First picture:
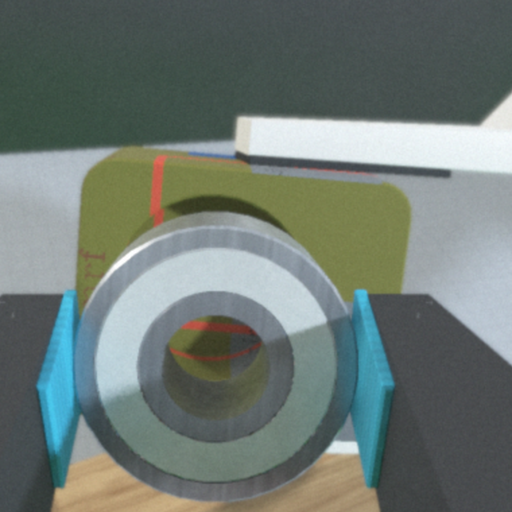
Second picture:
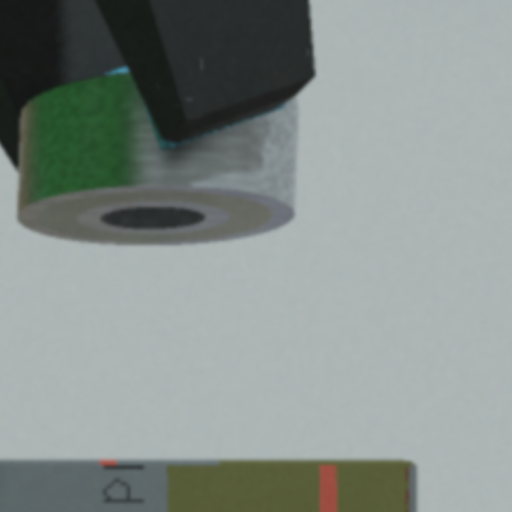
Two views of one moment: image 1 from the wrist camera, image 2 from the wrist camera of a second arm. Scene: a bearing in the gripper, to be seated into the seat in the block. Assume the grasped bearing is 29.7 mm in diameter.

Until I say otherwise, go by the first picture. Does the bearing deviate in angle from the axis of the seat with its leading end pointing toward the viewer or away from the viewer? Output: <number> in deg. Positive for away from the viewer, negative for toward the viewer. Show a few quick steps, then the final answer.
If it were straight, the bearing would be seen about 19° from end-on
It's seen about 16° from end-on
Its back end leans 19 - 16 = 3° toward the viewer, so its leading end points away from the viewer
Answer: +3
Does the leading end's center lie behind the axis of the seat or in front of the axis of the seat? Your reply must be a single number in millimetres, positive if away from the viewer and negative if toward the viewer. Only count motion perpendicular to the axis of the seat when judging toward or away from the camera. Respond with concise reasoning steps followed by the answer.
The first picture: leading end at [215, 335], seat at [210, 290]
The second picture: leading end at [152, 218], seat at [130, 469]
Let g be the gap along the axis, d the offset away from the first picture's camera, and s the offset to the right in the first picture
s ≈ 0.6 mm
In the first picture it looks 5.3 mm out along the axis: 0.27 g + 0.96 d - 0.01 s = 5.3
In the second picture it looks 27.8 mm out along the axis: 1.0 g + 0.01 d + 0.03 s = 27.8
Solving: g = 27.8 mm, d = -2.3 mm
Answer: -2.3
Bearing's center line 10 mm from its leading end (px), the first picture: [215, 362]
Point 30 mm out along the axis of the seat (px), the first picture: [210, 360]
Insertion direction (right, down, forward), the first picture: [-0.01, -0.17, 0.99]
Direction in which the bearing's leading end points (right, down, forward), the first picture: [-0.01, -0.12, 0.99]
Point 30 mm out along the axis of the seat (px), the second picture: [129, 199]
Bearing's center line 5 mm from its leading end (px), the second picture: [154, 173]
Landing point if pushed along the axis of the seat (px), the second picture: [153, 469]
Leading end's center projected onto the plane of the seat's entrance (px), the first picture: [214, 276]
